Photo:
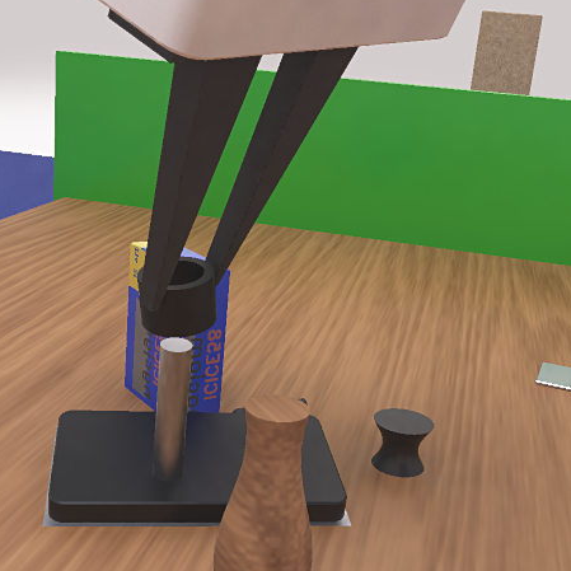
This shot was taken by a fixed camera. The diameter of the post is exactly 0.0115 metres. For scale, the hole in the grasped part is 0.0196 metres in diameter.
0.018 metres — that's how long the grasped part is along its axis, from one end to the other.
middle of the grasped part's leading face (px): (179, 319)
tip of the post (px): (176, 344)
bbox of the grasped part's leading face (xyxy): [142, 301, 216, 338]
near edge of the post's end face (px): (175, 352)
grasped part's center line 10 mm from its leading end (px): (177, 293)
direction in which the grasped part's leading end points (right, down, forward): [0.03, 0.89, 0.46]
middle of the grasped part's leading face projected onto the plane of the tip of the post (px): (177, 346)
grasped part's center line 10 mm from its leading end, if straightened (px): (181, 293)

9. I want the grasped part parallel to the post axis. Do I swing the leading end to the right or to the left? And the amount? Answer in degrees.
7° left

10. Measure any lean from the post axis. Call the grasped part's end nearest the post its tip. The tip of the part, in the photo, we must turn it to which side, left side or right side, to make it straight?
left

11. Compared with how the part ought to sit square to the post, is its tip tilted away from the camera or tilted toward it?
Away from the camera

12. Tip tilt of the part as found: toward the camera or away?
As found, the tip is tilted 4° away from the camera.

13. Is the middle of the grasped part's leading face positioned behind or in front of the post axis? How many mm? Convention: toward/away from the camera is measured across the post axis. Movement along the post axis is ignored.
1.3 mm in front

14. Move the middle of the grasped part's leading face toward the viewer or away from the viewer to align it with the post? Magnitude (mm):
1.3 mm away
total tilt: 8°
